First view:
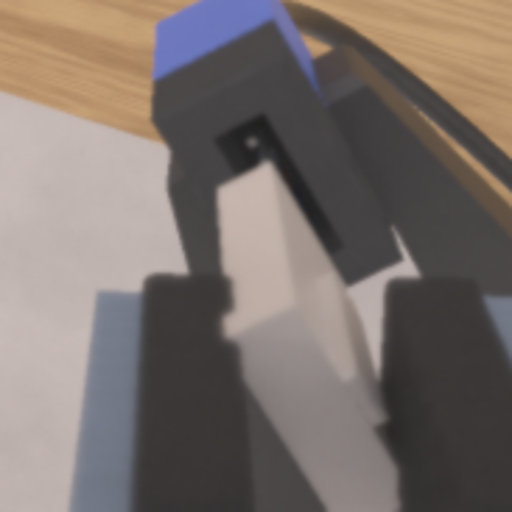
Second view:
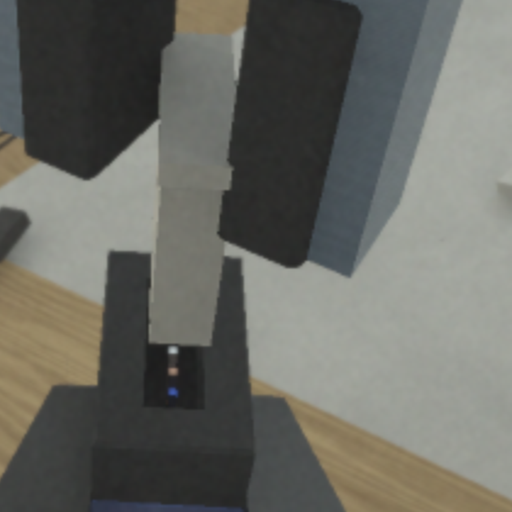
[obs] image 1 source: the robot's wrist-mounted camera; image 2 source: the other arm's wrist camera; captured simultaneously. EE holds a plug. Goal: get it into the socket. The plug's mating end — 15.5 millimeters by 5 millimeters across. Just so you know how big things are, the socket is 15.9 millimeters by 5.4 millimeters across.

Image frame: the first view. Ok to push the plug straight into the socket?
Yes. It's lined up and straight, so slide it straight in.
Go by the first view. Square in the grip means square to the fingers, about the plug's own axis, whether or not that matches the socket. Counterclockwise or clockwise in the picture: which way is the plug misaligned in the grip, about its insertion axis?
counterclockwise
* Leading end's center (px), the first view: [287, 245]
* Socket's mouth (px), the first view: [279, 193]
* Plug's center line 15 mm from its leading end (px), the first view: [311, 375]
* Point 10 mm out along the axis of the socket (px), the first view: [291, 260]
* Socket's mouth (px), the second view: [174, 339]
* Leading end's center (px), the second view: [179, 279]
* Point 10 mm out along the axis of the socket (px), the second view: [182, 262]
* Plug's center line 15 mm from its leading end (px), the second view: [193, 139]
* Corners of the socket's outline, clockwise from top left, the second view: [147, 278], [202, 281], [205, 410], [143, 406]
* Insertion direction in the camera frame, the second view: [-0.03, 0.72, 0.70]
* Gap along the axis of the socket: 0.79 cm
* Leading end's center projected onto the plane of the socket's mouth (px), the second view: [173, 339]
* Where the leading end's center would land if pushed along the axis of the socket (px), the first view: [278, 194]
